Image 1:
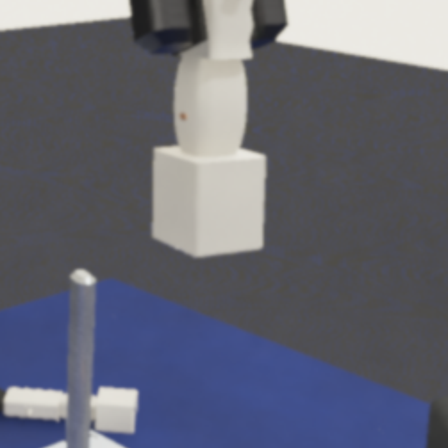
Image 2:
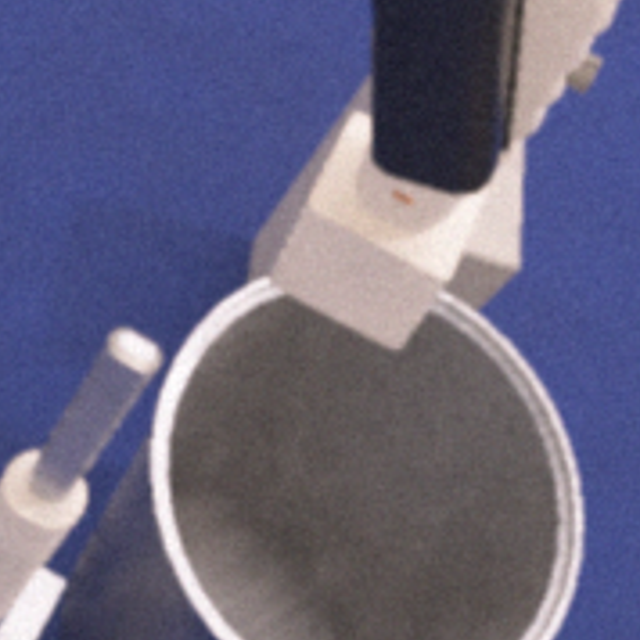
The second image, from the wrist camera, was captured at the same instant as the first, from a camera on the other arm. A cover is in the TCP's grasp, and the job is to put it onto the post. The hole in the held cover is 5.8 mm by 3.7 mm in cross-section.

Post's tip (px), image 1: (83, 273)
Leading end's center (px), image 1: (206, 243)
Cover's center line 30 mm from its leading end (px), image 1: (211, 53)
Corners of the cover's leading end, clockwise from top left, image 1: (150, 237), (216, 230), (264, 249), (195, 258)
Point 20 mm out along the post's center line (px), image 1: (87, 157)
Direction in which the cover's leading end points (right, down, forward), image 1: [0.01, 0.96, 0.26]
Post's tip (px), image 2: (137, 346)
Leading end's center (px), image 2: (354, 269)
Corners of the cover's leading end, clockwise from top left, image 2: (313, 189), (440, 255), (398, 354), (264, 283)
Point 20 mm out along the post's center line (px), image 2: (196, 255)
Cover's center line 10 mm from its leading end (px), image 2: (385, 218)
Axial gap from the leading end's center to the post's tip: 8.3 mm
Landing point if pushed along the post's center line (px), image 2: (325, 304)
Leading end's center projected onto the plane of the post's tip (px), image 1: (202, 292)
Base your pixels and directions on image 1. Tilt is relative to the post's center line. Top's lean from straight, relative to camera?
4° away from the camera.
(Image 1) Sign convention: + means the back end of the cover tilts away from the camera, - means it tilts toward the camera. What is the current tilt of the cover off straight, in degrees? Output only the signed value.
+4
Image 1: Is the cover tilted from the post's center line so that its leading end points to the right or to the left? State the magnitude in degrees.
Right, 2°
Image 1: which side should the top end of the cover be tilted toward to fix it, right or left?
right
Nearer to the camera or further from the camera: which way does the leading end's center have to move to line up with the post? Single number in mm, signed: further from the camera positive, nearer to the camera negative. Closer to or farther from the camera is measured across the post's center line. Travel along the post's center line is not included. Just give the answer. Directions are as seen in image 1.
+5.8
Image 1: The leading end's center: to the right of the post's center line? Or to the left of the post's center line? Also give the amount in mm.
Right, 19.7 mm
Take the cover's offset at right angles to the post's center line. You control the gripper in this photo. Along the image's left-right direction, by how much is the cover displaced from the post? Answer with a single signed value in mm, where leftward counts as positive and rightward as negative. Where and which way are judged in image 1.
-19.7 mm
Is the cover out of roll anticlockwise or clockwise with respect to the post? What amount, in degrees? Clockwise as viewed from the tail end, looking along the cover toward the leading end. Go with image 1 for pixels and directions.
0°
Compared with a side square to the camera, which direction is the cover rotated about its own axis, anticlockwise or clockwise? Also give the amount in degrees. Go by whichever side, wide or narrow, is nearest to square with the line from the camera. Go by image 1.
Anticlockwise, 31°
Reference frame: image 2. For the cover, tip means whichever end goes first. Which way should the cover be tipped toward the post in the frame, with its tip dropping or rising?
rising
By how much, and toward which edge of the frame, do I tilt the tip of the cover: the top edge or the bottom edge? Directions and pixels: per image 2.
2° toward the top edge
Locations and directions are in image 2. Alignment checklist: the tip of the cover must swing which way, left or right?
left
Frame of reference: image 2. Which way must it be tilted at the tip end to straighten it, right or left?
left
